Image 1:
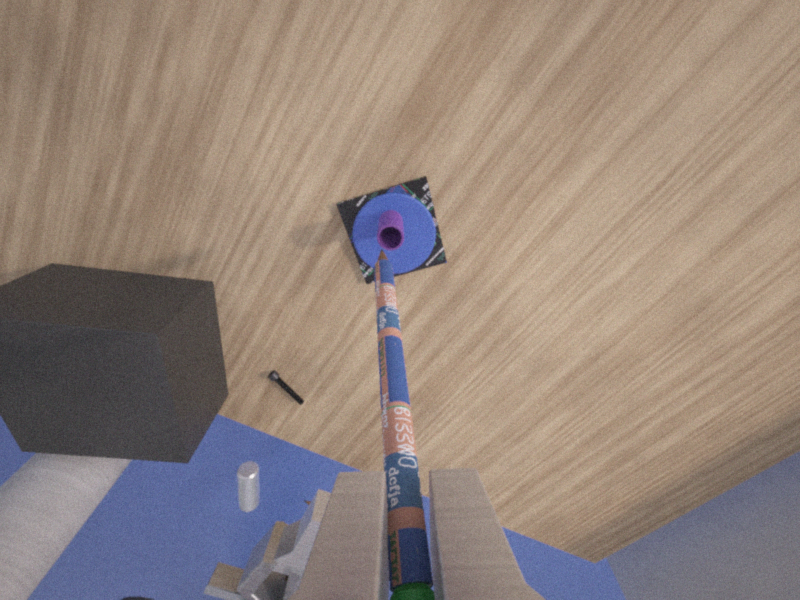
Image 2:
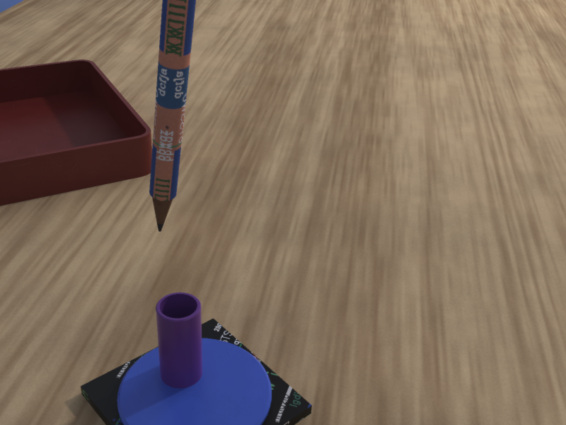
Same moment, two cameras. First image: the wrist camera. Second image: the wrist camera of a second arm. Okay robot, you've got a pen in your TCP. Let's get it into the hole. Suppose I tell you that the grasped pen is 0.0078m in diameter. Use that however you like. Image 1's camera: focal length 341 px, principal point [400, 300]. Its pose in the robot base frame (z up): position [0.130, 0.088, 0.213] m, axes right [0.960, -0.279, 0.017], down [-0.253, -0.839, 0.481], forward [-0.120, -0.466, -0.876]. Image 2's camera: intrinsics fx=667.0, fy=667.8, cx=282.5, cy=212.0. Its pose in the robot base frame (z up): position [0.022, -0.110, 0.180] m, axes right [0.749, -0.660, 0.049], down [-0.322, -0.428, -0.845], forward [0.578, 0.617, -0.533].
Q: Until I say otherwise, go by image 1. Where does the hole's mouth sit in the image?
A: [390, 237]

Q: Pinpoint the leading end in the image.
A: [381, 249]

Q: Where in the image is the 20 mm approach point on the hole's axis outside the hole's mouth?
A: [390, 251]

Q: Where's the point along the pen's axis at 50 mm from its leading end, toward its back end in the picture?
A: [388, 322]

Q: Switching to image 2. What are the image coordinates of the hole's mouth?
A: [178, 305]

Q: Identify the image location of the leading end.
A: [159, 230]

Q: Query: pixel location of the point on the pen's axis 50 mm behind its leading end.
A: [172, 85]

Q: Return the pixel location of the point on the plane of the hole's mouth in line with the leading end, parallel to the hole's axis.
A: [164, 301]

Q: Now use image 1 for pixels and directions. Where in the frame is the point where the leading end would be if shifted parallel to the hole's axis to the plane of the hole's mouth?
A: [383, 231]

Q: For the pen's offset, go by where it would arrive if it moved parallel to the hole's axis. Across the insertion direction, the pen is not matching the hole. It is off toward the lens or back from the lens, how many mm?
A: Toward the lens, 3.4 mm.

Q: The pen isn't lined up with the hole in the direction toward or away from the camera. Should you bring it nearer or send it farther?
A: Farther

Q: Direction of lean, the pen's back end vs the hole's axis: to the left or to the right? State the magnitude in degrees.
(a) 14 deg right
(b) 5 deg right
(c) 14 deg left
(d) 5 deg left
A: b

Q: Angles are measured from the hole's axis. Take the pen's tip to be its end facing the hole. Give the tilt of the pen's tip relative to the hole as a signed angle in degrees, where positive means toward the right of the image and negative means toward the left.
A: -5°

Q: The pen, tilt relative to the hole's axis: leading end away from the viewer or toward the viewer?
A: toward

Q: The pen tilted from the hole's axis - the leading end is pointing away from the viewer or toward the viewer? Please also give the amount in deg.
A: toward, 9 deg
